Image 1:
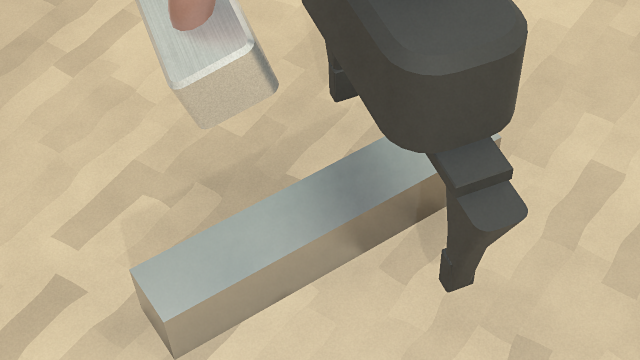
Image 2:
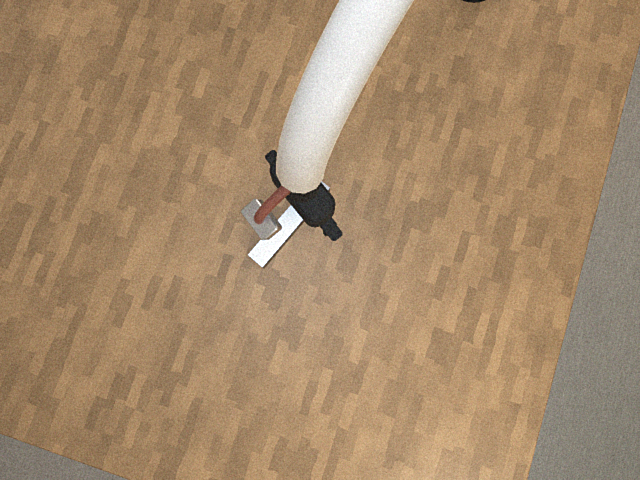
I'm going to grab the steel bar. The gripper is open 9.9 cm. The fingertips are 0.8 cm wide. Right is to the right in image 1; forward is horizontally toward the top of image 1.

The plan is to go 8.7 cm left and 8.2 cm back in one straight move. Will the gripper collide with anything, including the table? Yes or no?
No
